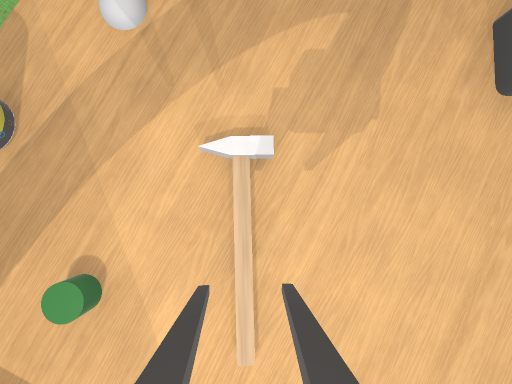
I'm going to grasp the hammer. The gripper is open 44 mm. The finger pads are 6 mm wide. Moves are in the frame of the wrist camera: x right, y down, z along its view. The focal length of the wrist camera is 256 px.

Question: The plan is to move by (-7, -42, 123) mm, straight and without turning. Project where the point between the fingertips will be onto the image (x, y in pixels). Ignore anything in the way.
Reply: (243, 207)

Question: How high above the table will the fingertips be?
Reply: 10 mm

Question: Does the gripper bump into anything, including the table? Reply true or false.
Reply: false

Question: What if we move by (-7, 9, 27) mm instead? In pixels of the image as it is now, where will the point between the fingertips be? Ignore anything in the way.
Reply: (237, 285)

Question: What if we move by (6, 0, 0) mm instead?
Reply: (256, 287)
